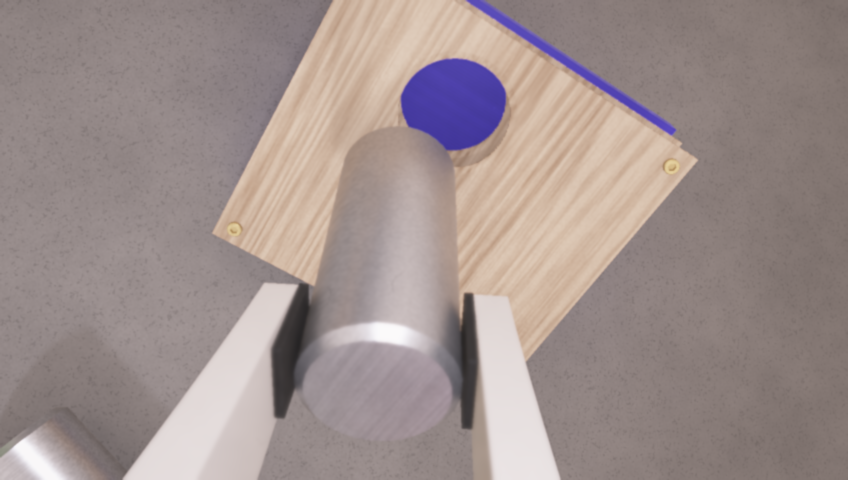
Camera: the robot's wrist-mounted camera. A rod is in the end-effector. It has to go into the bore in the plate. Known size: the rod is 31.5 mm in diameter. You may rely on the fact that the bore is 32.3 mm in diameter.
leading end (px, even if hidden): [398, 173]
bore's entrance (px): [453, 116]
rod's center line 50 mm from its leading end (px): [387, 289]
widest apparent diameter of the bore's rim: 113 px
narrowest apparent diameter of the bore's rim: 109 px
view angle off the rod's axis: 31°
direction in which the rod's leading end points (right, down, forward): [0.02, -0.59, 0.81]
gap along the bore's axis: 0.011 m
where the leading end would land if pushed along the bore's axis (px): [401, 160]

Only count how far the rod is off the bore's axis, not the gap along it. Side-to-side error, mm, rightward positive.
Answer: -14 mm

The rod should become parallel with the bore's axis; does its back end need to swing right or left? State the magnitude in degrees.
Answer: left, 1°

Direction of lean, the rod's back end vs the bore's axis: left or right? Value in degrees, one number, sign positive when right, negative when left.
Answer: +1

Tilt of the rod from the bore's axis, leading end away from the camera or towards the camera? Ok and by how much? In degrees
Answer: towards, 9°

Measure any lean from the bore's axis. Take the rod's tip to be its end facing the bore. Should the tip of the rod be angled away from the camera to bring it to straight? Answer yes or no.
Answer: yes

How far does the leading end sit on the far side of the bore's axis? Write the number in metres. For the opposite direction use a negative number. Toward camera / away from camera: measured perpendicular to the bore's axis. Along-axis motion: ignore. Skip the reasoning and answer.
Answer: +0.014

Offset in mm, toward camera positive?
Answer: -14 mm
